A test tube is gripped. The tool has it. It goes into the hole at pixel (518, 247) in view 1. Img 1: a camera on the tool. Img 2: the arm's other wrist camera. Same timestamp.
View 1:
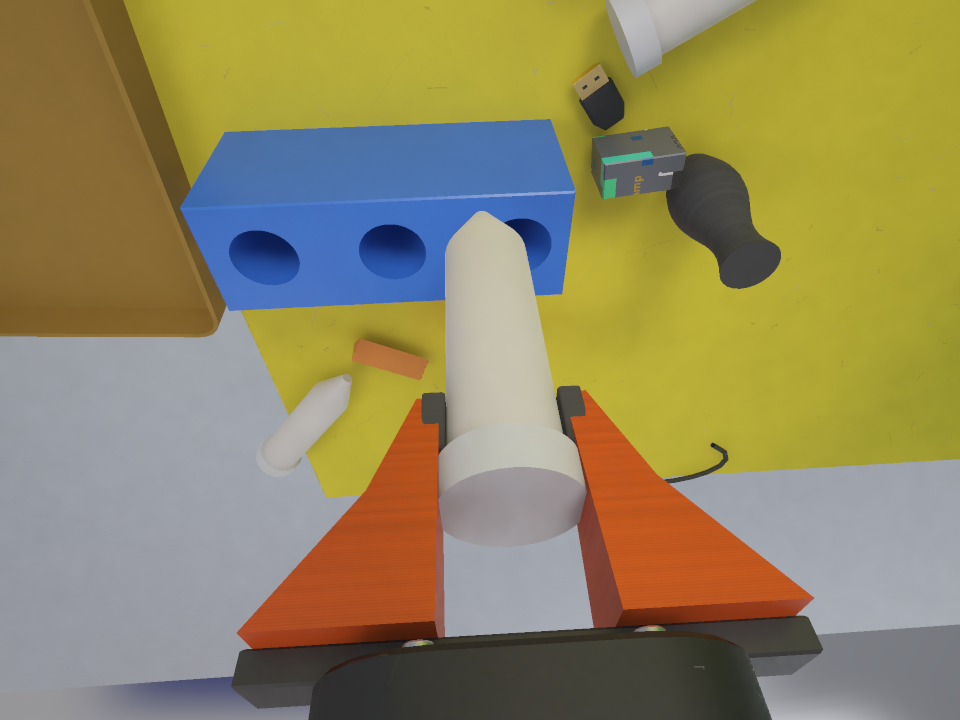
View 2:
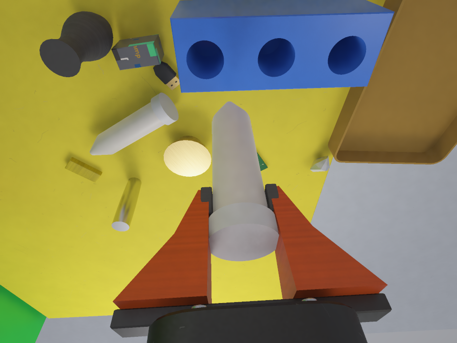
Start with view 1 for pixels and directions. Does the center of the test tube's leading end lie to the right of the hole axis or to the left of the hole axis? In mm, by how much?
left, 13 mm

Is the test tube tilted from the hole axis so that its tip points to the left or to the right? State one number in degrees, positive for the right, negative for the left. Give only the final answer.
0

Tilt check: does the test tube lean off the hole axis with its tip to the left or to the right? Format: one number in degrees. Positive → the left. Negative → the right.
0

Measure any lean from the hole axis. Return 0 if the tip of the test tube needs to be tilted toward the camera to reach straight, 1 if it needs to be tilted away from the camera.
0

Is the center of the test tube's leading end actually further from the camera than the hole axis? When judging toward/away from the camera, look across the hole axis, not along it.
no
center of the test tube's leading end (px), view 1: (481, 219)
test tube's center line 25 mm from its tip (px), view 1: (485, 258)
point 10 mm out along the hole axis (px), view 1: (521, 261)
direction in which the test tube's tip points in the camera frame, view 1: [-0.05, -0.71, 0.71]
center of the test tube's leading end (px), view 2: (229, 105)
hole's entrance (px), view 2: (205, 60)
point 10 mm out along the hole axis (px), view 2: (204, 65)
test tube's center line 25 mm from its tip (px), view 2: (231, 123)
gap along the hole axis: 20 mm
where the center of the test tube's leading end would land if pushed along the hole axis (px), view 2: (228, 93)
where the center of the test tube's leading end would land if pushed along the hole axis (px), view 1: (478, 191)

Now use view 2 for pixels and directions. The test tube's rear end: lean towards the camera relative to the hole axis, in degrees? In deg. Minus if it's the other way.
-2

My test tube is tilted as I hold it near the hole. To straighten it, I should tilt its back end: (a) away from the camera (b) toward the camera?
b
